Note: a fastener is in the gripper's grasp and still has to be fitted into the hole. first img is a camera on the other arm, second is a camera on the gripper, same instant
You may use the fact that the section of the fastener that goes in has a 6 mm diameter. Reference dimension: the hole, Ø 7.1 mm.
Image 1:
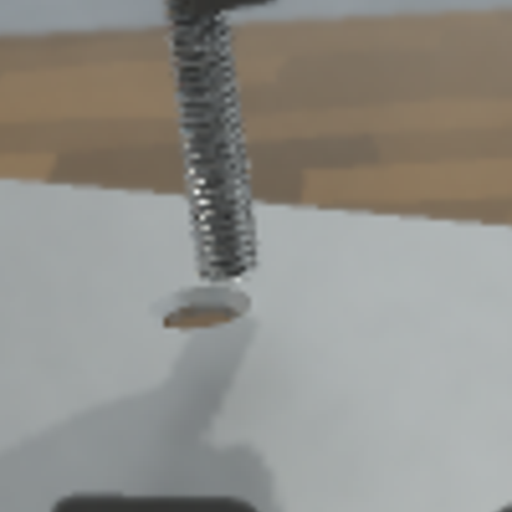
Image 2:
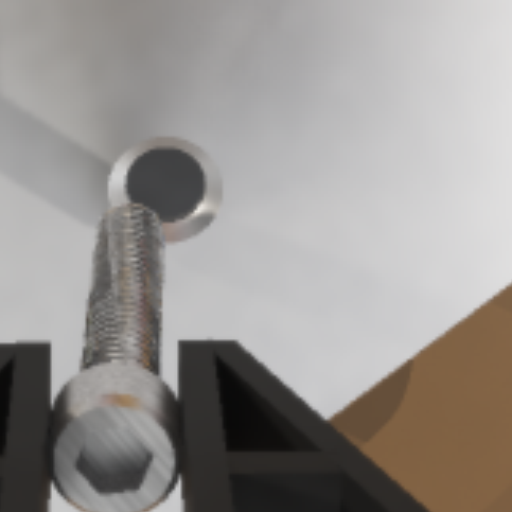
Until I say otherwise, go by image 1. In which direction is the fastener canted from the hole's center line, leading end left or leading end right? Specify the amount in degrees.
1.3° right
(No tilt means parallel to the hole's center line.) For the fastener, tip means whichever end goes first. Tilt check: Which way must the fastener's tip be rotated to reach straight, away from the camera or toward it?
The tip must be rotated 1.9° toward the camera.
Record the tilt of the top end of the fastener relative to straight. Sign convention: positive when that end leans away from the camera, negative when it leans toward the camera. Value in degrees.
-1.9°
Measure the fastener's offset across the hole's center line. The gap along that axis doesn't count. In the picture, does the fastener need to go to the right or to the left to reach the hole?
It needs to go to the left.
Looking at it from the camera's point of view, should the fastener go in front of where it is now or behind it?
behind
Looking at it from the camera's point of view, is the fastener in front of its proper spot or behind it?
front
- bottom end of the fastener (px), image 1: (229, 271)
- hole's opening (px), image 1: (199, 307)
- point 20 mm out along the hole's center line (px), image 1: (178, 105)
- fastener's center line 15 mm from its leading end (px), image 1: (210, 121)
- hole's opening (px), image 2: (165, 190)
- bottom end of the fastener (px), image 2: (130, 234)
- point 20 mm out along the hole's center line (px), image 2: (168, 294)
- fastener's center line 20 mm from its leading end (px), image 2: (122, 337)
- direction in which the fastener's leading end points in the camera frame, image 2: [0.02, -0.23, 0.97]
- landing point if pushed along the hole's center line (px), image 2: (130, 214)
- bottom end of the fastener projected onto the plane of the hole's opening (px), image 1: (233, 312)
